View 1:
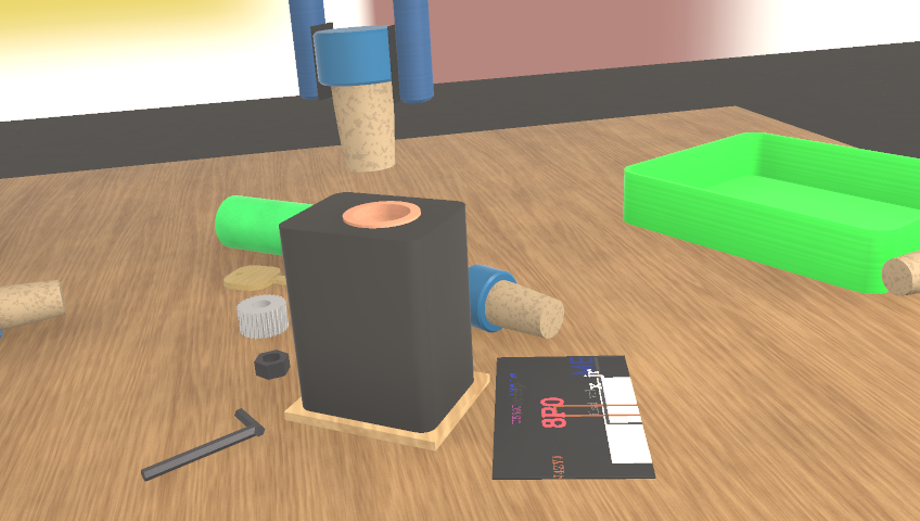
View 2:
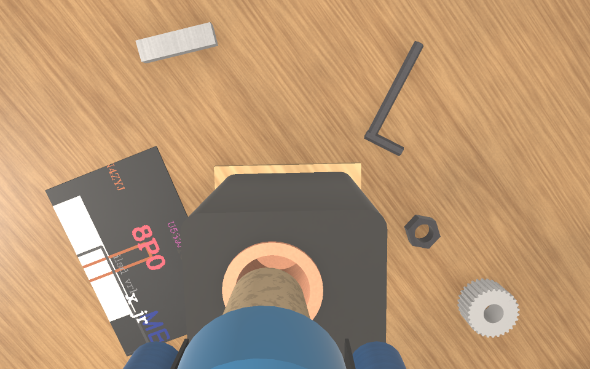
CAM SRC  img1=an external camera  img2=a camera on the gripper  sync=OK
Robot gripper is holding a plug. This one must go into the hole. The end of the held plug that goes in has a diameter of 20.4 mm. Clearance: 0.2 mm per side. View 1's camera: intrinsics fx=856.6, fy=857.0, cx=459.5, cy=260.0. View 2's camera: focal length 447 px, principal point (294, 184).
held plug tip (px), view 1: (370, 166)
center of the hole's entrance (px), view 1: (381, 212)
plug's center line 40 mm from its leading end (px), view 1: (358, 48)
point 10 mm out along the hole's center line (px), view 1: (379, 186)
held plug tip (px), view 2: (267, 302)
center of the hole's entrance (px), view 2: (272, 291)
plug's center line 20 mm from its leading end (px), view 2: (264, 350)
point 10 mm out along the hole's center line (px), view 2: (270, 307)
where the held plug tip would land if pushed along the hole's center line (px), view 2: (271, 273)
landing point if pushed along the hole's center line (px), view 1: (374, 217)
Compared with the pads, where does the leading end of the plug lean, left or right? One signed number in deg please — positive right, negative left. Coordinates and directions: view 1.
1.9
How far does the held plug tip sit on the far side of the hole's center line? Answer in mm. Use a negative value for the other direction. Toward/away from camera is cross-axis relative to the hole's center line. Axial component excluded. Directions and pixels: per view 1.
-4.6
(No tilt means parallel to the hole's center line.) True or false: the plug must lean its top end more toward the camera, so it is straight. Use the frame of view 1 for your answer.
True
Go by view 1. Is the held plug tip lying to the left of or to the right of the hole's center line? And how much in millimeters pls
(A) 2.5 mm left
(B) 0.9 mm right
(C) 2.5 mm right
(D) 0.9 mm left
A
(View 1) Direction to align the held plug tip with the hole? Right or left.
right
